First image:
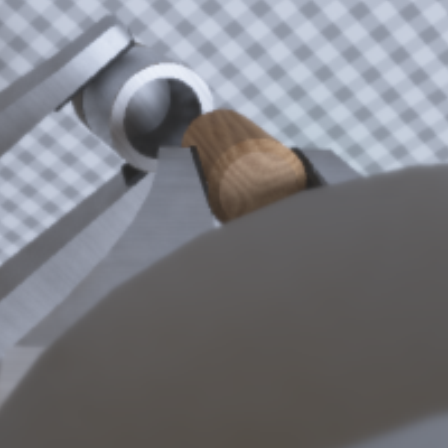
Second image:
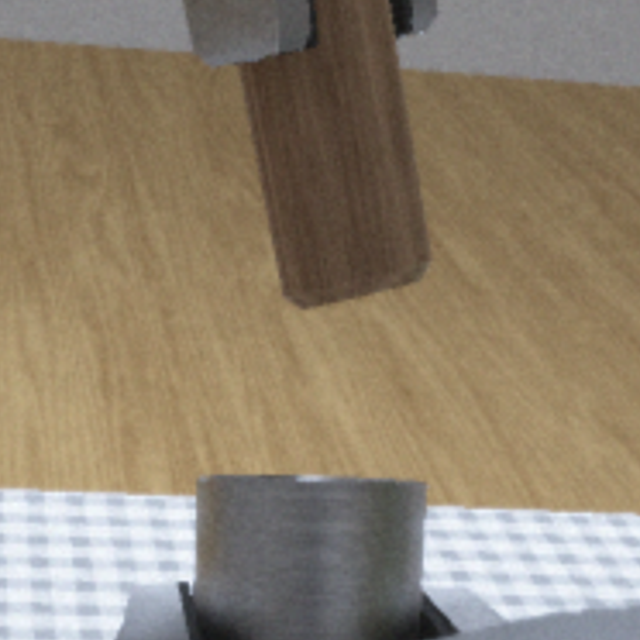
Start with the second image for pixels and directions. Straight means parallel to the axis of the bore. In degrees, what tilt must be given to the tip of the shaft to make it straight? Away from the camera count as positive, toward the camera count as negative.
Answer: -9°
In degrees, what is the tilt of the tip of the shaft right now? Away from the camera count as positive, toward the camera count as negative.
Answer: +9°
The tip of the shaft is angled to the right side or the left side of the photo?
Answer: It is angled to the right side.
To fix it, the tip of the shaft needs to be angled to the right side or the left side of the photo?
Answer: It needs to be angled to the left side.
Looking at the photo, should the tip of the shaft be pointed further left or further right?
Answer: It should be pointed further left.
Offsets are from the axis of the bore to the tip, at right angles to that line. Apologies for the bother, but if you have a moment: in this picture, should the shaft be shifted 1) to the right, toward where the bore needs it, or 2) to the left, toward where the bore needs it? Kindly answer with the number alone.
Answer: 2
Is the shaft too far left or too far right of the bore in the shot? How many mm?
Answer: Right, 4.7 mm
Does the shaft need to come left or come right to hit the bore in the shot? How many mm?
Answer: Left, 4.7 mm
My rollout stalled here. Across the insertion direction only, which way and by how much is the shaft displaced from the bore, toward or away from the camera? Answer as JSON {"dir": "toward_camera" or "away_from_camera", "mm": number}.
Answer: {"dir": "away_from_camera", "mm": 3.5}
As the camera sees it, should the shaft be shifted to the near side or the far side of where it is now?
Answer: the near side
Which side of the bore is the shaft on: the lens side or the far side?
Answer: the far side
